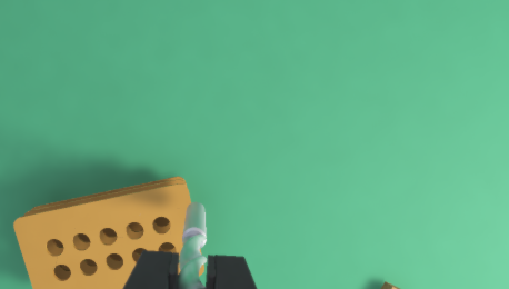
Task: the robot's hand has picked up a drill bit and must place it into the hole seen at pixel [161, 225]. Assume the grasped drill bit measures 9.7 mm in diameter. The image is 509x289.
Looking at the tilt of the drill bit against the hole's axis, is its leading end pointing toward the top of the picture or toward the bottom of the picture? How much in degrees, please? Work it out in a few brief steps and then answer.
Leading end at (195, 210)
50 mm back along its center line: (194, 241)
If it were straight, that would be at (205, 238)
The difference has a component of 2.1 px toward the bottom of the picture
At about 2.42 px/mm, that's 2.1 / 2.42 = 0.9 mm
Its rear end leans asin(0.9 / 50) = 1° that way, so its leading end points toward the top of the picture
So: up, 1°
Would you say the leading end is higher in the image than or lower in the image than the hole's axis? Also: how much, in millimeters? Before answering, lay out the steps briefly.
Leading end at (195, 210), hole at (161, 225)
Gap along the axis ≈ 10.7 mm
Pushed straight in, it lands at (194, 206)
Its miss has a component of 18.9 px toward the top of the picture
Scale that way ≈ 1.79 px/mm
Offset = 18.9 / 1.79 = 10.6 mm
So: higher, 10.6 mm
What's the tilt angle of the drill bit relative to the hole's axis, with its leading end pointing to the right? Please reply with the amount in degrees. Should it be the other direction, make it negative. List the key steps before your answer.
Leading end at (195, 210)
50 mm back along its center line: (194, 241)
If it were straight, that would be at (205, 238)
The difference has a component of 11.1 px to the left
At about 2.52 px/mm, that's 11.1 / 2.52 = 4.4 mm
Its rear end leans asin(4.4 / 50) = 5° that way, so its leading end points to the right
So: 5
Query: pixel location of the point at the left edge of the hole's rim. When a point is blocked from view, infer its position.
(152, 225)
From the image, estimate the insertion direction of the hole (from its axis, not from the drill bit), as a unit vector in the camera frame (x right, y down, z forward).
[-0.02, -0.23, 0.97]
